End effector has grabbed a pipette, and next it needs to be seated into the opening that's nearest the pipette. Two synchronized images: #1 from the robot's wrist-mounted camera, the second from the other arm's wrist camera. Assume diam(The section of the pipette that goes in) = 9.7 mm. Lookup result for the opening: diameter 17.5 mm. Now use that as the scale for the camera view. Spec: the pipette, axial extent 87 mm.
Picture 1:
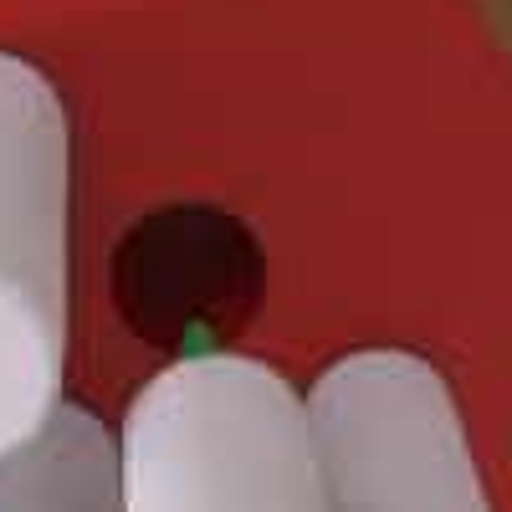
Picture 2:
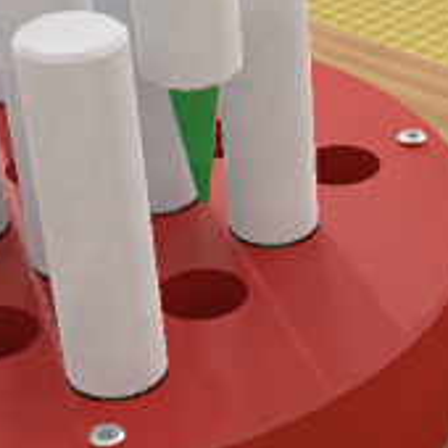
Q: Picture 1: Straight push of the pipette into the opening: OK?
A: Yes. It's lined up and straight, so push it straight in.
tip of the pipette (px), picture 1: (196, 330)
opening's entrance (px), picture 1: (188, 281)
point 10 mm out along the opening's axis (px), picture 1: (191, 316)
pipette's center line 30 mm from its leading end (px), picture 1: (218, 462)
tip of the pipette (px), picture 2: (204, 200)
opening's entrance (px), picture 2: (200, 293)
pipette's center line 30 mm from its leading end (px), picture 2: (188, 43)
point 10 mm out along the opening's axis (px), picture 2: (196, 247)
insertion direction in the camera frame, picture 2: [0.00, 0.79, 0.61]
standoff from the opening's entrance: 1.93 cm
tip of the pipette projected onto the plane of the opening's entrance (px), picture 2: (213, 292)
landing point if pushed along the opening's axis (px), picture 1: (188, 260)

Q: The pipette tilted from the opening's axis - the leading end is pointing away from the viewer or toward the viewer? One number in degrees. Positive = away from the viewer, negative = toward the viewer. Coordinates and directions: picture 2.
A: +1

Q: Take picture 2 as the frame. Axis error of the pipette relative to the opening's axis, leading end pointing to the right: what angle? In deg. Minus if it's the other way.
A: 0

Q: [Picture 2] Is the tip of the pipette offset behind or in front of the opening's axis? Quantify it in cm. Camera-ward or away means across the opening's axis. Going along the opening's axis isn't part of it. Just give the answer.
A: 0.00 cm
